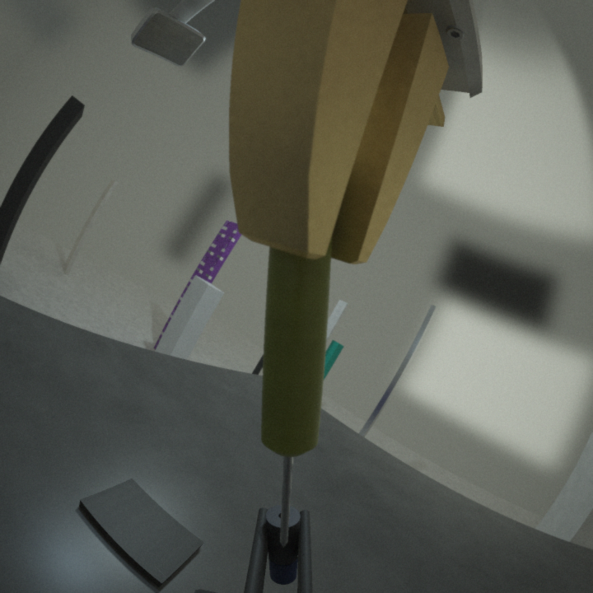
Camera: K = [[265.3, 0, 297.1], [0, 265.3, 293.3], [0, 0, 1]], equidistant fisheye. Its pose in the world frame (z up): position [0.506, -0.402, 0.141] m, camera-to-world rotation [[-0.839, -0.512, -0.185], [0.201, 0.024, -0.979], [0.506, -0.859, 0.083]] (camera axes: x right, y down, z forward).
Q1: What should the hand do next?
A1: Move the held pin 16.3 mm further from the camera. Then push it straight in.
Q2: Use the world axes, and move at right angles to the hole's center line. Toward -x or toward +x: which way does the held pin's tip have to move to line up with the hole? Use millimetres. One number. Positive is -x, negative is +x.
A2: 2.2
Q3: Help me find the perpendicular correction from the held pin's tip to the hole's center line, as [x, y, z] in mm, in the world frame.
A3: [-2.2, -16.1, 1.2]
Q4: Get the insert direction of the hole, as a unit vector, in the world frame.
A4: [-0.49, 0.00, -0.87]
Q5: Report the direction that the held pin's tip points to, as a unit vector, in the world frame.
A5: [-0.46, 0.03, -0.89]
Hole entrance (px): (283, 515)
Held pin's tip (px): (283, 547)
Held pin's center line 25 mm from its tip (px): (287, 480)
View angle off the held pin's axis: 36 degrees
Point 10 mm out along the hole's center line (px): (283, 494)
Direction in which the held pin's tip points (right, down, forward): [-0.06, 1.00, -0.02]
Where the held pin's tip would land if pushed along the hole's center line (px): (283, 556)
